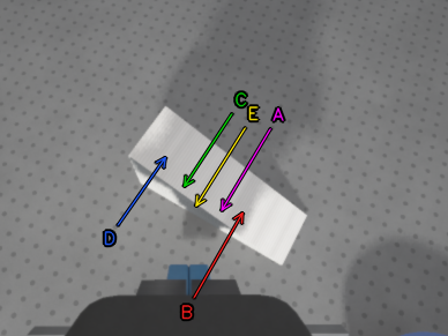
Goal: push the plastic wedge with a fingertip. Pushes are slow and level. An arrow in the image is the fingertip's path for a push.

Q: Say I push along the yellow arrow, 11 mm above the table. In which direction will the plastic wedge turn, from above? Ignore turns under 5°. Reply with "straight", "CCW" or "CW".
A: CW
